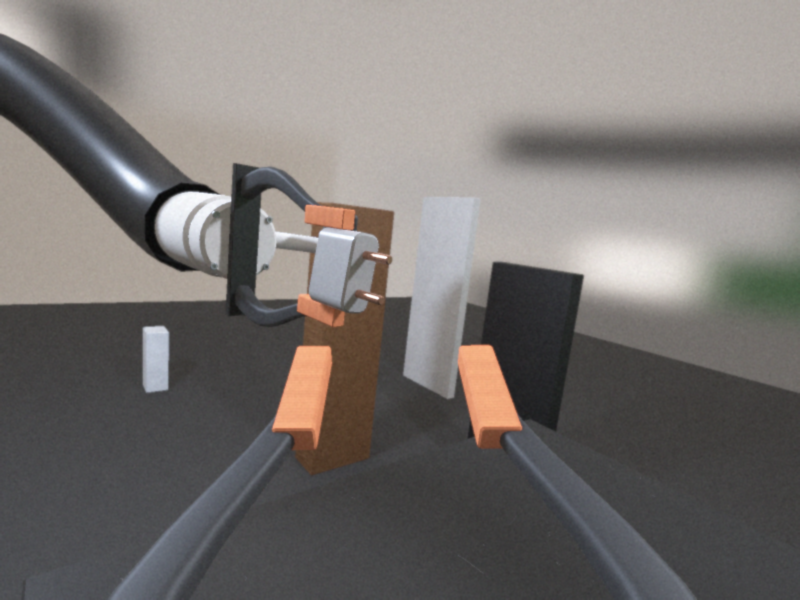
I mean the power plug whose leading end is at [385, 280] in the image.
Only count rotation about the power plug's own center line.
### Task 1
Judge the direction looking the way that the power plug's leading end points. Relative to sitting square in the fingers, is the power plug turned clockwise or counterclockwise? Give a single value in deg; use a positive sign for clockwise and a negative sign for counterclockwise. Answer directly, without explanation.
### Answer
-7
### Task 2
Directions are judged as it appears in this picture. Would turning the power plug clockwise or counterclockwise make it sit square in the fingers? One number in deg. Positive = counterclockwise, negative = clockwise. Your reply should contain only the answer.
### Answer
+7
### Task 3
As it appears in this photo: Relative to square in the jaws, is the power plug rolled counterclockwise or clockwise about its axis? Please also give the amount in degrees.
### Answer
Clockwise, 7°
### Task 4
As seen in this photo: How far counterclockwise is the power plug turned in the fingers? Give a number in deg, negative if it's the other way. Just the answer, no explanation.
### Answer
-7
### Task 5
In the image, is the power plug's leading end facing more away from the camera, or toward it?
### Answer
Toward
